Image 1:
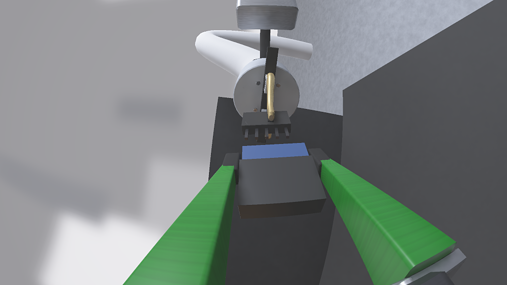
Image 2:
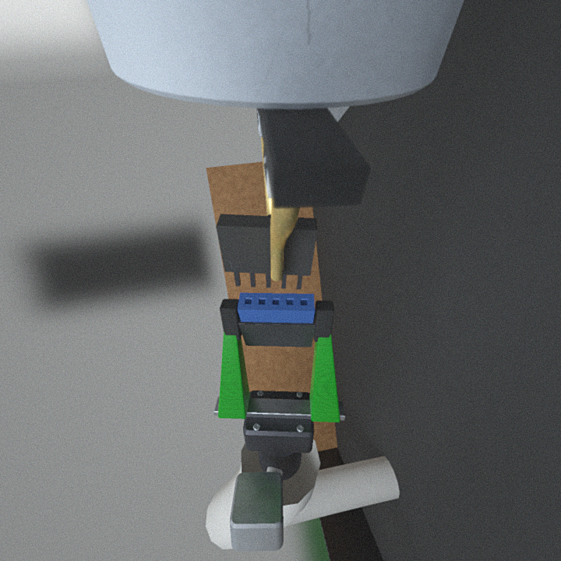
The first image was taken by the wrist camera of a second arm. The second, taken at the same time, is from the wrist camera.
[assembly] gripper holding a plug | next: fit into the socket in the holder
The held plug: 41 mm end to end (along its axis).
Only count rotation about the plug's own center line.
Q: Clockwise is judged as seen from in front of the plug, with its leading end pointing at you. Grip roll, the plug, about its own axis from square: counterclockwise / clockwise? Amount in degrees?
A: Counterclockwise, 8.7°

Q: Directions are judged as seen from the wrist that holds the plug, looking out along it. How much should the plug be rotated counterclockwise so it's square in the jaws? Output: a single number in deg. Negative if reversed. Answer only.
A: 8.7

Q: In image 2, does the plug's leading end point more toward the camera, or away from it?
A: Away

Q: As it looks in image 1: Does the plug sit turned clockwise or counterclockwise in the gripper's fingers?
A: Counterclockwise

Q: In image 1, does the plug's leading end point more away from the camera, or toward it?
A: Toward

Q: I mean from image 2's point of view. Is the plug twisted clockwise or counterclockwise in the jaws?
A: Clockwise
